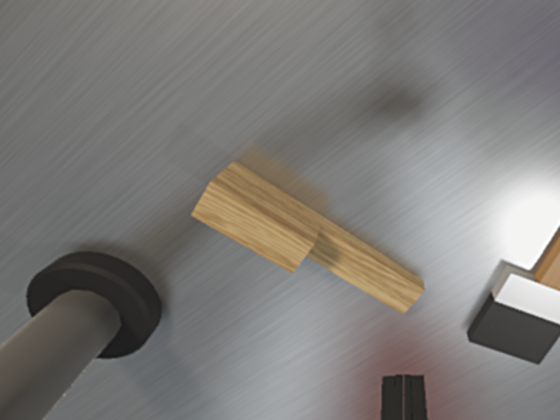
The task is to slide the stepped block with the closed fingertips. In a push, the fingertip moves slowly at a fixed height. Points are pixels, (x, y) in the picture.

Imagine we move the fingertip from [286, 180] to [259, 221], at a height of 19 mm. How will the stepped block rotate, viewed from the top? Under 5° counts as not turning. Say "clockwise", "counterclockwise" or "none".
counterclockwise
